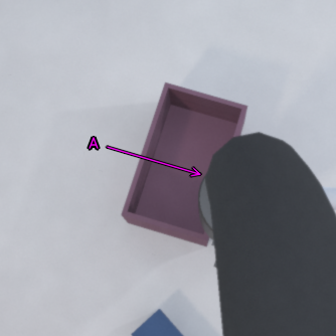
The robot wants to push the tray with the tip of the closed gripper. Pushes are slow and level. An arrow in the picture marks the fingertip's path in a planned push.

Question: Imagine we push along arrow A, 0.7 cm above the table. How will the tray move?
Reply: It slides along with almost no turn.
